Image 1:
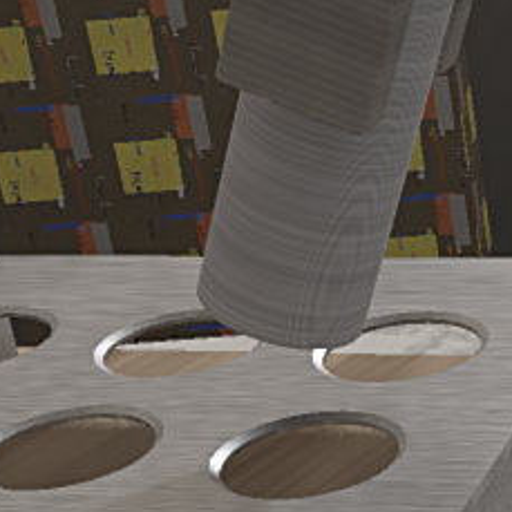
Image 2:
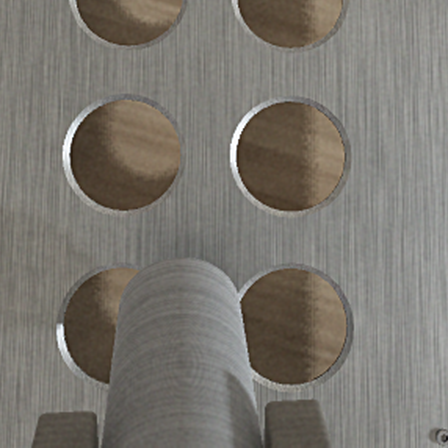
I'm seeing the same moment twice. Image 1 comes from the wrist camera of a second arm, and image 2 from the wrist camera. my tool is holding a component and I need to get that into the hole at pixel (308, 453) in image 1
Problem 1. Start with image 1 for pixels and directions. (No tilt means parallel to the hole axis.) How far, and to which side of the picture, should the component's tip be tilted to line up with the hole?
22° to the right
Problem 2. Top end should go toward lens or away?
away
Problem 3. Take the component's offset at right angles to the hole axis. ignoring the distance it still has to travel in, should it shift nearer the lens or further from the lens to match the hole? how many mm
nearer the lens, 18.4 mm
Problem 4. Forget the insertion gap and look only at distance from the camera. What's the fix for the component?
Move it toward the camera.
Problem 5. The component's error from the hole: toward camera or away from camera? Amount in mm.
Away from camera, 18.4 mm.
